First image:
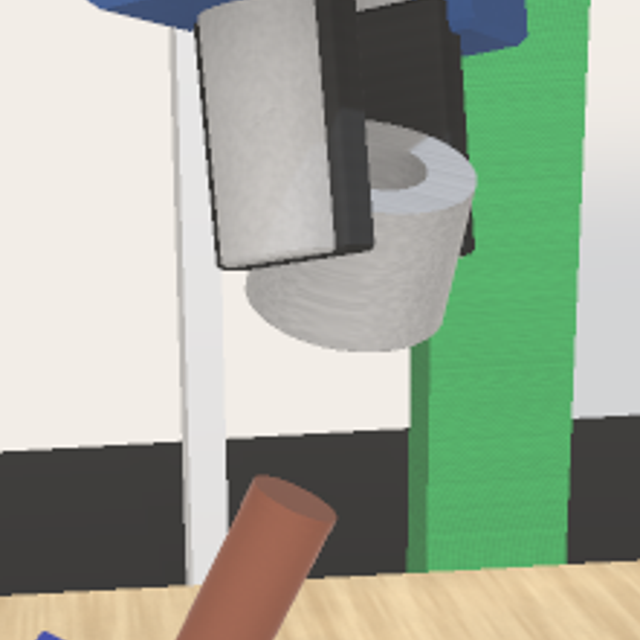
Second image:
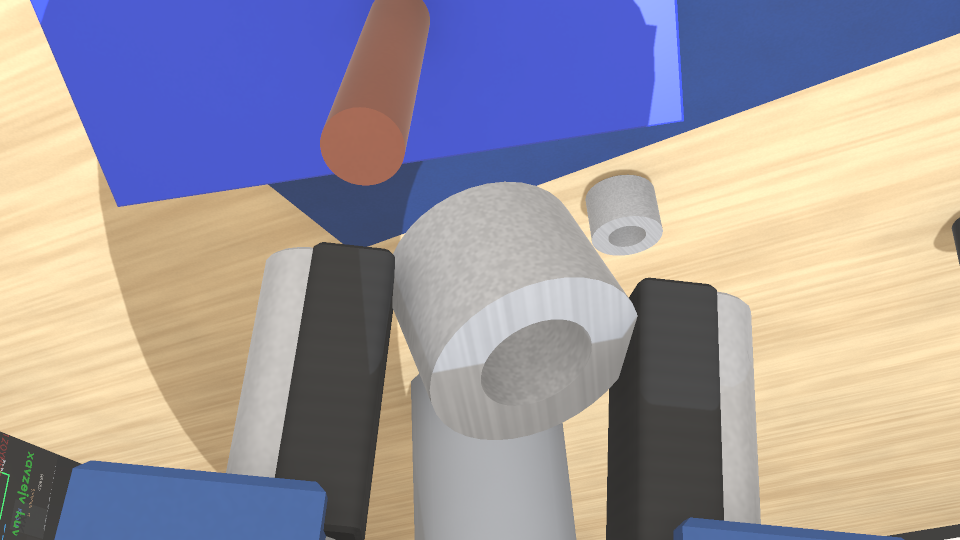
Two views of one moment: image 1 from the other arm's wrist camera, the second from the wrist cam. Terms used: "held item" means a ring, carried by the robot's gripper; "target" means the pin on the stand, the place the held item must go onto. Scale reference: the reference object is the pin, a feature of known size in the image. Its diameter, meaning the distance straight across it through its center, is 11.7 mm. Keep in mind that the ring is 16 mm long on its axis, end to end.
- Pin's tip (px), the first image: (295, 498)
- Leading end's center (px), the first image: (343, 302)
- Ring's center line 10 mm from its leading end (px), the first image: (360, 220)
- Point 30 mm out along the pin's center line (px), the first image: (406, 279)
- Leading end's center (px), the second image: (482, 263)
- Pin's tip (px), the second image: (362, 147)
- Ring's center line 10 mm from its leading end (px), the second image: (514, 322)
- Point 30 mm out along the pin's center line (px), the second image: (330, 259)
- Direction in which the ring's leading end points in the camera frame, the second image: [-0.33, -0.63, 0.70]
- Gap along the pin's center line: 27.2 mm
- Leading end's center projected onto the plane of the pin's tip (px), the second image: (484, 161)
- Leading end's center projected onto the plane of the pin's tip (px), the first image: (240, 511)

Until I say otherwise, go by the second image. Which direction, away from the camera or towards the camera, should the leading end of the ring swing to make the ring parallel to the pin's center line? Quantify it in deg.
Away, 6 deg

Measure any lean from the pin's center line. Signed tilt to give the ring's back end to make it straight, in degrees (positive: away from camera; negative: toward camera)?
-6°

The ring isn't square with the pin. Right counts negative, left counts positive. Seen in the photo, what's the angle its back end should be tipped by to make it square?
22°

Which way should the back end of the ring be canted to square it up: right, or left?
It should be canted left.

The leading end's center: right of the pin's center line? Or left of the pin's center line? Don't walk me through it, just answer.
Right

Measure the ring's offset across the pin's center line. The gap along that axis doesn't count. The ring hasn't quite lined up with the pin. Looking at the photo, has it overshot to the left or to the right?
It has overshot to the right.
